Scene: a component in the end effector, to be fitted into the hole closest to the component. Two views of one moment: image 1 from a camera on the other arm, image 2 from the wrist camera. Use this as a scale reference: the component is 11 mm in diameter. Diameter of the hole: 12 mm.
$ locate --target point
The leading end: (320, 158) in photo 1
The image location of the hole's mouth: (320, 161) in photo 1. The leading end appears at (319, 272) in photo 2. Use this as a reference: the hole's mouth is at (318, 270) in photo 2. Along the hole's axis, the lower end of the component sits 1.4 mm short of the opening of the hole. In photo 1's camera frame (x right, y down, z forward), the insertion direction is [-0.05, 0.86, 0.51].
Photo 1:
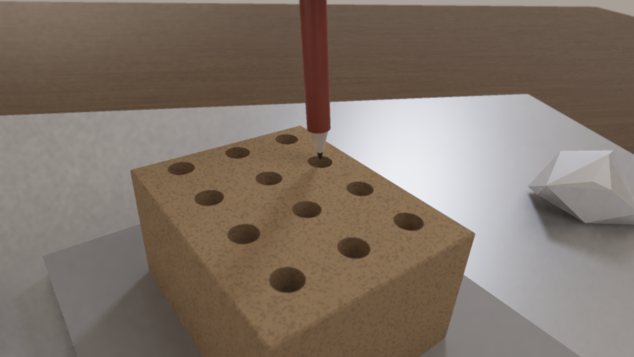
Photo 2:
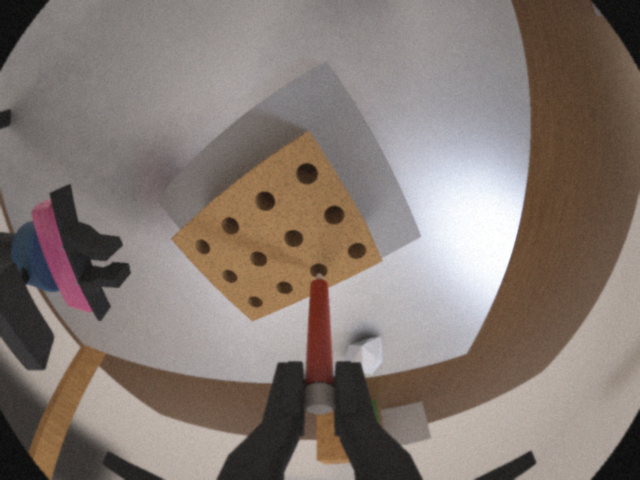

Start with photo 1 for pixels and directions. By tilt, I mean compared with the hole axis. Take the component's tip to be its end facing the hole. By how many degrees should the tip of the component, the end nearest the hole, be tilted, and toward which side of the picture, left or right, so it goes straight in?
5° to the left
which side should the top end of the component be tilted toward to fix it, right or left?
right
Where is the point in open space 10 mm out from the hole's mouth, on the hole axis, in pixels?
(321, 143)
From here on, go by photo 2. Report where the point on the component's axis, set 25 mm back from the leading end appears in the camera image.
(319, 295)
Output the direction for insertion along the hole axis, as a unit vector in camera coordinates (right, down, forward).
[-0.01, -0.48, 0.88]
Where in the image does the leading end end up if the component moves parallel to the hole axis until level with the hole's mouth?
(319, 271)
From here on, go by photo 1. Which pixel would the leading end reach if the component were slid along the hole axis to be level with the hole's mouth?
(320, 161)
